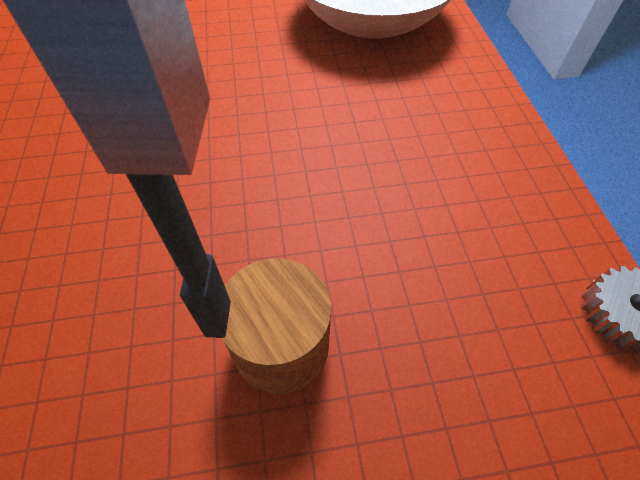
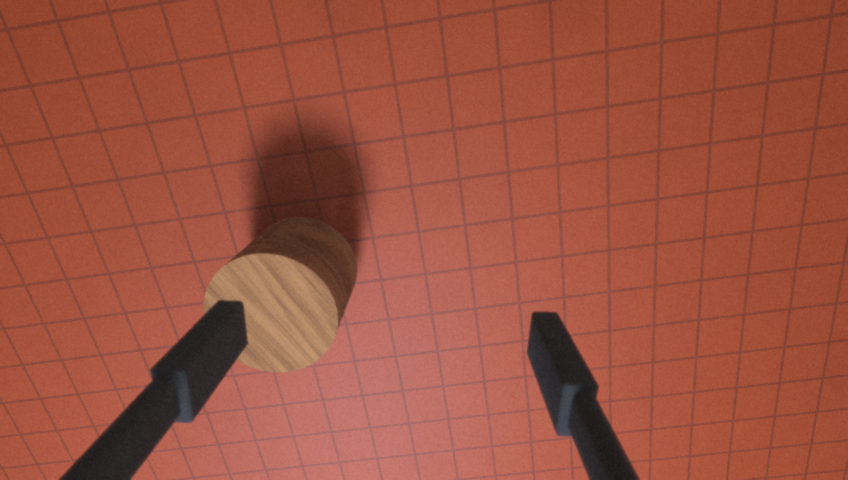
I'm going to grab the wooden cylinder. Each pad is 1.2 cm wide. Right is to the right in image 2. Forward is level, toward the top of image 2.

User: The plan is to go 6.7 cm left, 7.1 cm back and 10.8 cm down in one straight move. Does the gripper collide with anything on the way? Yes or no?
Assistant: Yes
